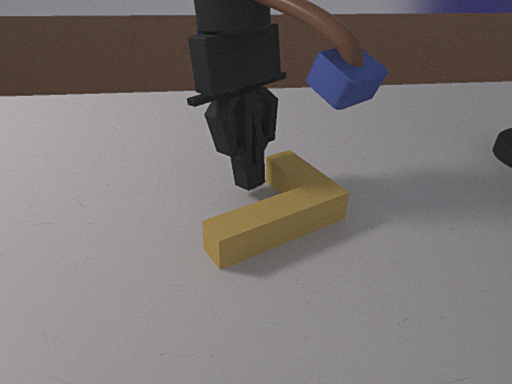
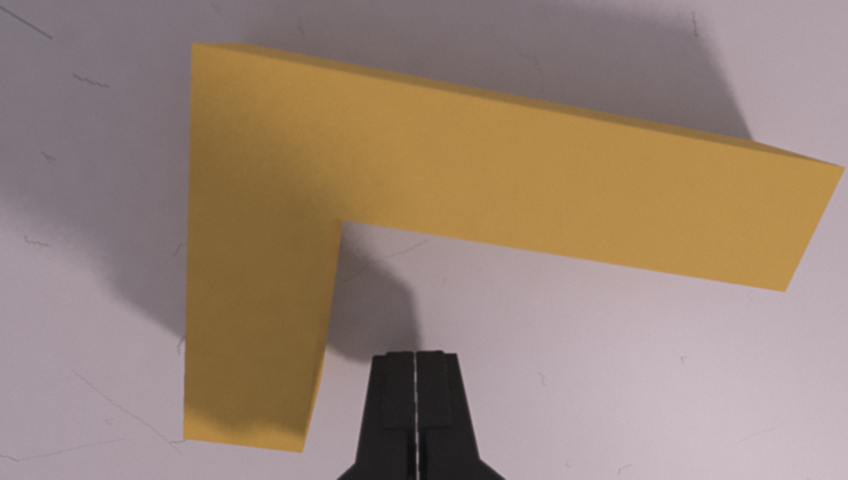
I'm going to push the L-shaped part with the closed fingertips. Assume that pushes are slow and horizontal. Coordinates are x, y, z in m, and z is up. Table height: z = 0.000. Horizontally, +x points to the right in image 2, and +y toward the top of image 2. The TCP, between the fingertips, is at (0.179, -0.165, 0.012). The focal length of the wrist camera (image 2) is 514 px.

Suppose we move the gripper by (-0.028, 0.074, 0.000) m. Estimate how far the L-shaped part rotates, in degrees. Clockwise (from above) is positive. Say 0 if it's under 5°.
33
